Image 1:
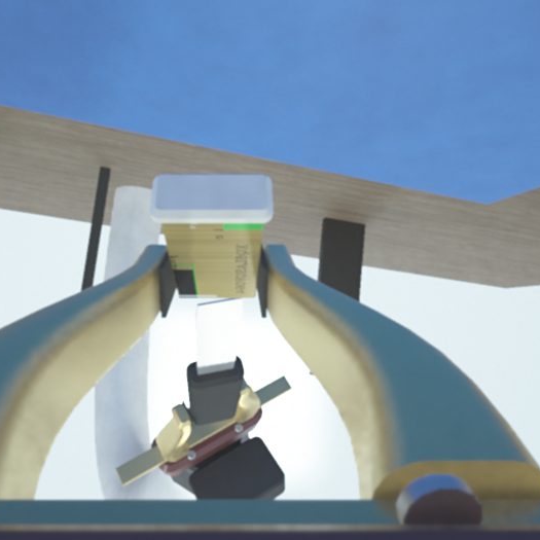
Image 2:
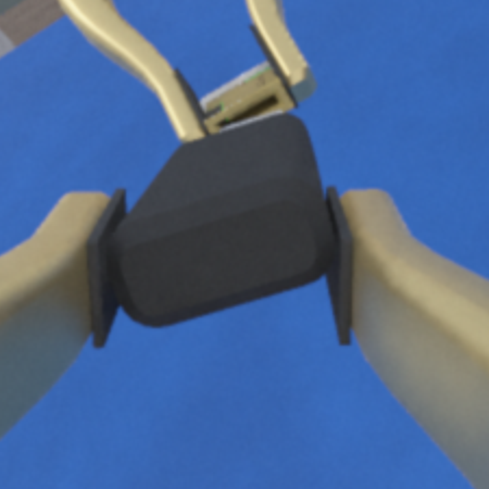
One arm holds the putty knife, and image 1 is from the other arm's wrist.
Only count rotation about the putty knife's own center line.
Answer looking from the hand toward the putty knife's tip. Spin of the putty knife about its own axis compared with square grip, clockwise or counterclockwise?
counterclockwise
